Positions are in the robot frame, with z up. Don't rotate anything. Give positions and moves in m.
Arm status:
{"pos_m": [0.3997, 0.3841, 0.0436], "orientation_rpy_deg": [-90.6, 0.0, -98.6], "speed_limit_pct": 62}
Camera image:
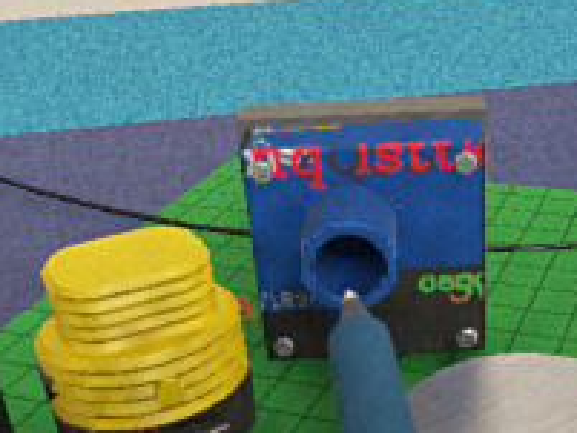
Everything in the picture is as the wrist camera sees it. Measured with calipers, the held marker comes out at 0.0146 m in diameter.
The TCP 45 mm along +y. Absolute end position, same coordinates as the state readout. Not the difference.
[0.3997, 0.4291, 0.0436]
